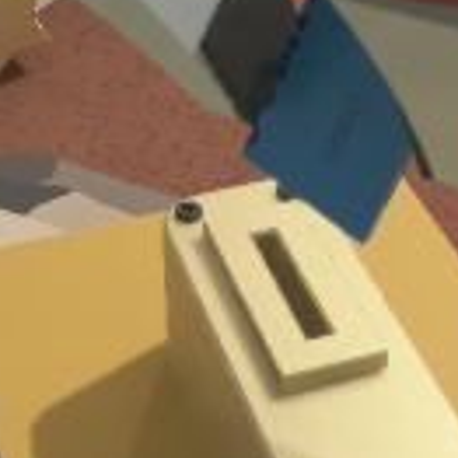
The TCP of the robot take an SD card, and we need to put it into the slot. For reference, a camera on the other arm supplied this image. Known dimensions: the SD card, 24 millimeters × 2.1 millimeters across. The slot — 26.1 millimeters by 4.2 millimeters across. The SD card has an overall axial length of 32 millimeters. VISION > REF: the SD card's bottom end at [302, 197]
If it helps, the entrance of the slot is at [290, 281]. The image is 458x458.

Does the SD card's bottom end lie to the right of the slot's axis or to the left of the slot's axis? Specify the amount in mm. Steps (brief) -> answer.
Lower end at [302, 197], slot at [290, 281]
Gap along the axis ≈ 21.8 mm
Pushed straight in, it lands at [299, 303]
Its miss has a component of 9.7 px right
Scale that way ≈ 6.22 px/mm
Offset = 9.7 / 6.22 = 1.6 mm
So: right, 1.6 mm

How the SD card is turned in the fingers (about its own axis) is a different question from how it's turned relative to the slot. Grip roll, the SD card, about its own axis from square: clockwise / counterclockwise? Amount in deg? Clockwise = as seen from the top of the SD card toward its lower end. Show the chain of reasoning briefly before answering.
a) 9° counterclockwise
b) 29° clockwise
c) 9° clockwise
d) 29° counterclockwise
Across its lower end, its midline runs from [243, 153] to [364, 244]
Square in the fingers, that would run from [236, 157] to [370, 239]
So it's rolled about 9° clockwise
So: c

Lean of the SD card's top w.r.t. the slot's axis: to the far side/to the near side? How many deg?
far side, 6°

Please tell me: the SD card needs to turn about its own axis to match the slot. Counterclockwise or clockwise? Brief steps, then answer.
Across its lower end, its midline runs from [243, 153] to [364, 244]
Matched to the slot, that would run from [275, 150] to [332, 249]
So it's rolled about 32° counterclockwise
So: clockwise

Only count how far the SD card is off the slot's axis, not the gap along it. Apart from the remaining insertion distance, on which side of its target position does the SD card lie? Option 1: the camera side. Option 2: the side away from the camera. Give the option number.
1

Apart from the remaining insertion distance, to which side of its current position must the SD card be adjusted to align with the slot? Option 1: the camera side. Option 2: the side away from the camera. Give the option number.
2

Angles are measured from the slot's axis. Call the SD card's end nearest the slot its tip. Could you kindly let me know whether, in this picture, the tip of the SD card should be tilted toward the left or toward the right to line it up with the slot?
The tip should be tilted toward the right.

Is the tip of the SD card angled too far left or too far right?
Too far left

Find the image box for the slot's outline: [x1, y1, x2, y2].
[251, 229, 332, 338]

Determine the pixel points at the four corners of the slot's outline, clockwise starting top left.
[251, 234], [274, 229], [332, 331], [307, 338]

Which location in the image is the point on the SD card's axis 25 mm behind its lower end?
[367, 58]

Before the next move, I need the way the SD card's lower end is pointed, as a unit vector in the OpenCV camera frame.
[-0.32, 0.79, 0.52]

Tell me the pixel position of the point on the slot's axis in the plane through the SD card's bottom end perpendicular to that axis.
[293, 176]
